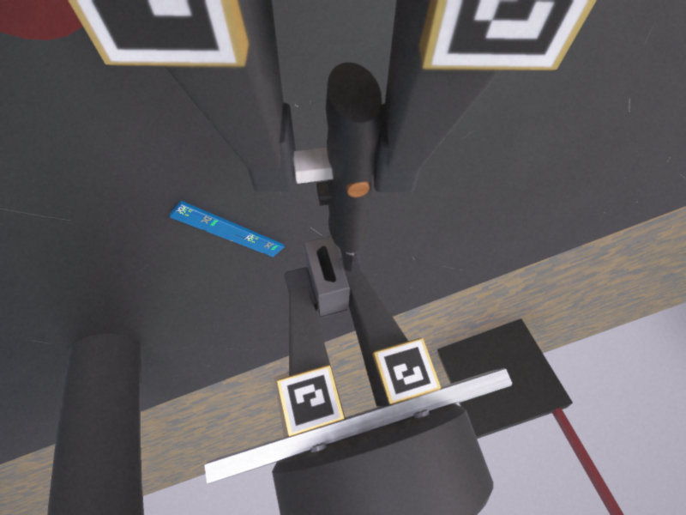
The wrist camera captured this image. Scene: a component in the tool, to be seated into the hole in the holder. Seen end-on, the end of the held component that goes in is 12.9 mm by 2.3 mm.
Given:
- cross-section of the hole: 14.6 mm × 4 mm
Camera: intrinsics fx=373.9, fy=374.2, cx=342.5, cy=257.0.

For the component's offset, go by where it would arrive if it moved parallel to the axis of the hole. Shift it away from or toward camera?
Toward
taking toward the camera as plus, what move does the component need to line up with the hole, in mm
+2 mm
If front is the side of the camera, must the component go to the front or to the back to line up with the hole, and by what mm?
To the front, 2 mm.
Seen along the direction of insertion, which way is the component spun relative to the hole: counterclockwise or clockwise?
It's spun clockwise.
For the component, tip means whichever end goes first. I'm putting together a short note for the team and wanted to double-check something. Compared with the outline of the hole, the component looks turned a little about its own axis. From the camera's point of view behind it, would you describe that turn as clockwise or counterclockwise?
Clockwise
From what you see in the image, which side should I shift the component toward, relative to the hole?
The left
